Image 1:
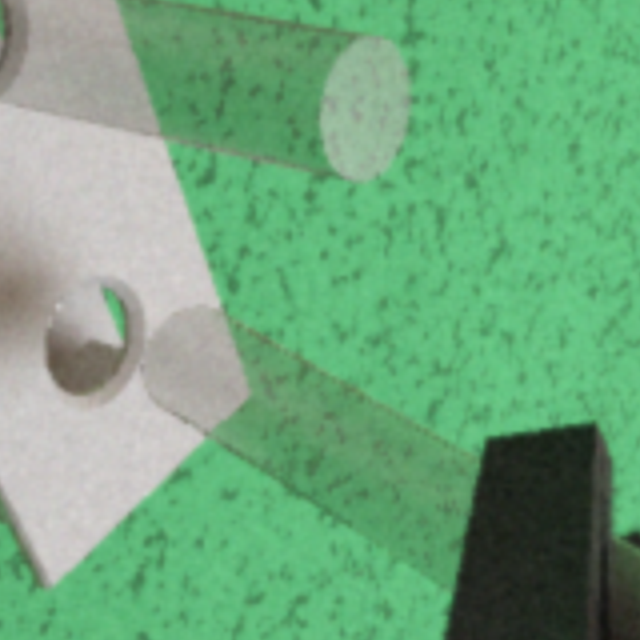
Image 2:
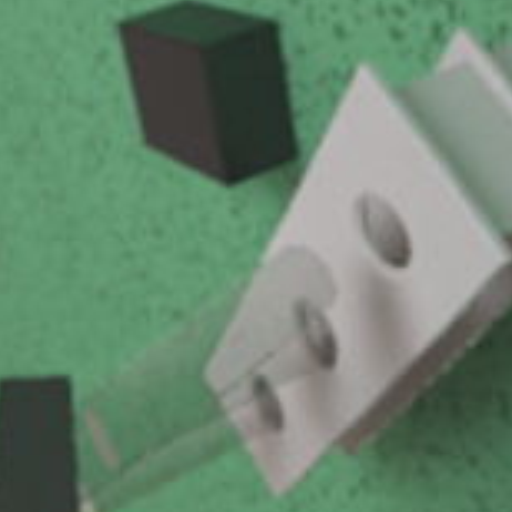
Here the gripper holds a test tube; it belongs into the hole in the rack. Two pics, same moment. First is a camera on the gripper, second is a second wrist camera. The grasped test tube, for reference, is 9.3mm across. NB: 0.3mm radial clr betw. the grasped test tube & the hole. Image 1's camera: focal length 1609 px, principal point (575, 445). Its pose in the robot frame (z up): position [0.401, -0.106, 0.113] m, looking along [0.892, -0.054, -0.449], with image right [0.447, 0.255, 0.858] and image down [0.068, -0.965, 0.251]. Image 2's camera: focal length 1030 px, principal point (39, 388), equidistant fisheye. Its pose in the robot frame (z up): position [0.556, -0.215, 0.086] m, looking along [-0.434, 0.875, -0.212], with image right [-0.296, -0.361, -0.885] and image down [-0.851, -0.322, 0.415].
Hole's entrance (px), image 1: (96, 343)
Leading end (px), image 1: (183, 354)
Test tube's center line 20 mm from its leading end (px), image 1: (347, 453)
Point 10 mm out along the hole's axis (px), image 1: (183, 369)
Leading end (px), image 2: (311, 275)
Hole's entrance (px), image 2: (381, 236)
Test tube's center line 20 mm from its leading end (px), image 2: (196, 363)
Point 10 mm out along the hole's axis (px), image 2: (319, 266)
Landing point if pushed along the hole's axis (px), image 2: (376, 243)
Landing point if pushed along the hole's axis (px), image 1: (89, 326)

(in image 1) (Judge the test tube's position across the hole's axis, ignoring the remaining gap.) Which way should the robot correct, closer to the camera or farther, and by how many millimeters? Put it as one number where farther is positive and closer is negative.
+1.4 mm

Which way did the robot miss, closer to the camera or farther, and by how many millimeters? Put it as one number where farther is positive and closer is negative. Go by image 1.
-1.4 mm

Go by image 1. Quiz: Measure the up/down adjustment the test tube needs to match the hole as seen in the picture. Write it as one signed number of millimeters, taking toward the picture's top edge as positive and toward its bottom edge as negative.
-1.2 mm

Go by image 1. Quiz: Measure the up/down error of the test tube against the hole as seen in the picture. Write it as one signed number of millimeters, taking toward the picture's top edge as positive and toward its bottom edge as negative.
+1.2 mm

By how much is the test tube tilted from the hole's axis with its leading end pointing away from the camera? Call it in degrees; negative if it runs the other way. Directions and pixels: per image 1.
+5

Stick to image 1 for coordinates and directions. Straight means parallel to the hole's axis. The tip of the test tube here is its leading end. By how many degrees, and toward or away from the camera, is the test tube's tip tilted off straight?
5 degrees, away from the camera.

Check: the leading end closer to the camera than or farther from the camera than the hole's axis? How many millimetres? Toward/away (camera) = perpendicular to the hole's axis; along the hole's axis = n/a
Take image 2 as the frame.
1.7 mm farther

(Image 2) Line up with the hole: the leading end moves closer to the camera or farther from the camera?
Closer
